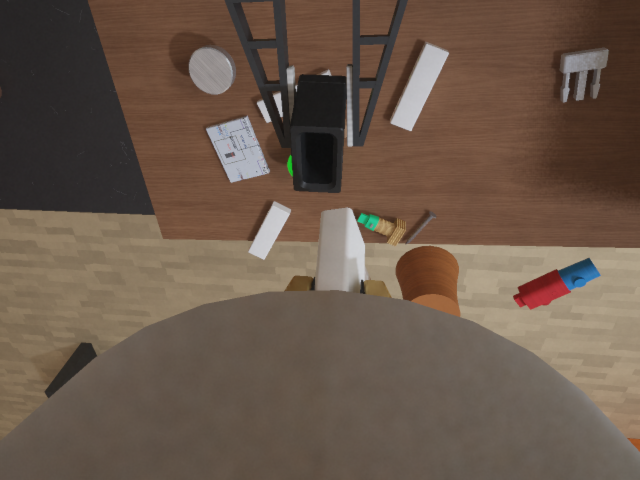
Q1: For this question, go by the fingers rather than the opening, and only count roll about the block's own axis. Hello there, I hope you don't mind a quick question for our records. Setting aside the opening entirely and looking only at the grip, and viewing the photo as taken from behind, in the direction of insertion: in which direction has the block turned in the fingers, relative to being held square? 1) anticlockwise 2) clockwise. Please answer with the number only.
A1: 1
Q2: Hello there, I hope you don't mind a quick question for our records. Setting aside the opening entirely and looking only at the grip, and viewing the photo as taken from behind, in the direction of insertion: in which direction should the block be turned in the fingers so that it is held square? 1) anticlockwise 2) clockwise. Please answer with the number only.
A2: 2
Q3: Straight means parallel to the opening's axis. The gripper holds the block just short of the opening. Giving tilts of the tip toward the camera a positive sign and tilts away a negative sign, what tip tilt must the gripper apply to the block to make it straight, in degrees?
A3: -2°
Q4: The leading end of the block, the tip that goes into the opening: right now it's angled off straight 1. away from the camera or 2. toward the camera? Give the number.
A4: 2
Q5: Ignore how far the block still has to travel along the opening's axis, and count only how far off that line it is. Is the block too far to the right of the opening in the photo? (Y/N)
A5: Y
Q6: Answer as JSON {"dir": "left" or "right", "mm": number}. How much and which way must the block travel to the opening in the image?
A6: {"dir": "left", "mm": 10.6}
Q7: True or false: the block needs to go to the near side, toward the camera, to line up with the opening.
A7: True
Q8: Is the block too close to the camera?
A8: No.
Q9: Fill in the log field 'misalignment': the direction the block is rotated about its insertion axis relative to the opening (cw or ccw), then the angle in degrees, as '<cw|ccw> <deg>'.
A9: ccw 16
